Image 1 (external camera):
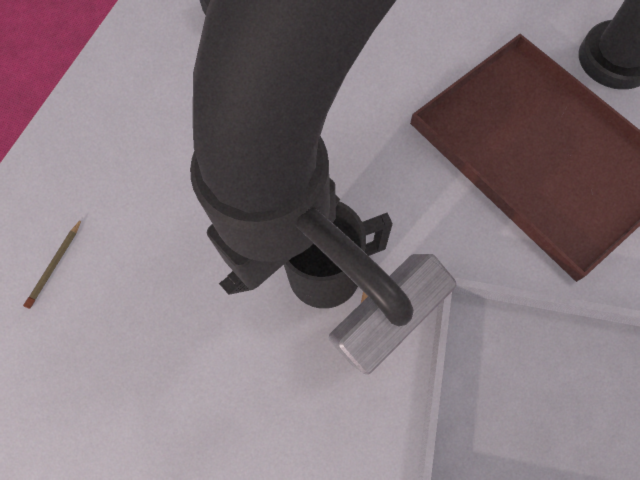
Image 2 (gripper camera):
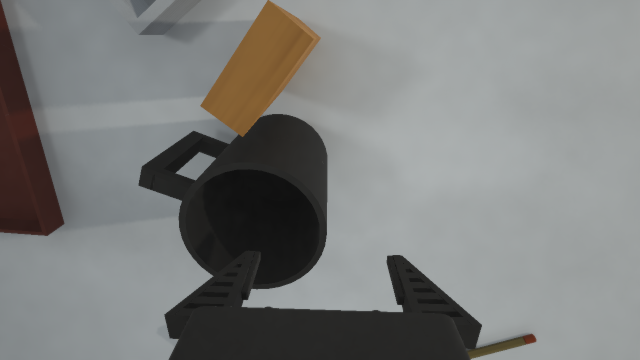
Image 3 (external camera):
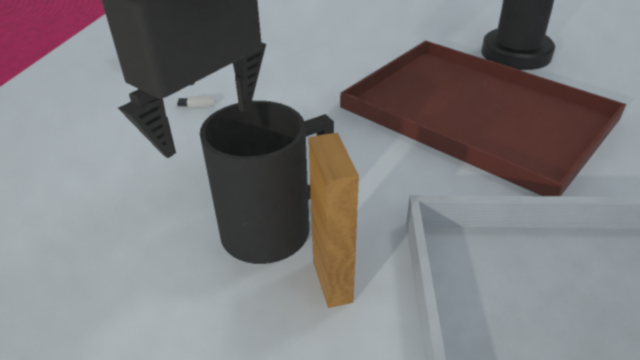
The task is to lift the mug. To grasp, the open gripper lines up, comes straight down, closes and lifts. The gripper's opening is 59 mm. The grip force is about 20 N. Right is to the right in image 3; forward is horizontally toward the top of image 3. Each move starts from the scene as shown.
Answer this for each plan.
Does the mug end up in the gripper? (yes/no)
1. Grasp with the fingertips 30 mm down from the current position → yes
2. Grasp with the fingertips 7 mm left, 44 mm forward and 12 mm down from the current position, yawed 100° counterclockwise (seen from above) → no
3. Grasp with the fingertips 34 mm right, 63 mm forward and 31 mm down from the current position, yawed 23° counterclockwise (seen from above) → yes
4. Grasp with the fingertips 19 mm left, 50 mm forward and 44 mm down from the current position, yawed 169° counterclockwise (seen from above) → no
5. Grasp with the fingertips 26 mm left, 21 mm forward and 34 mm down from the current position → no
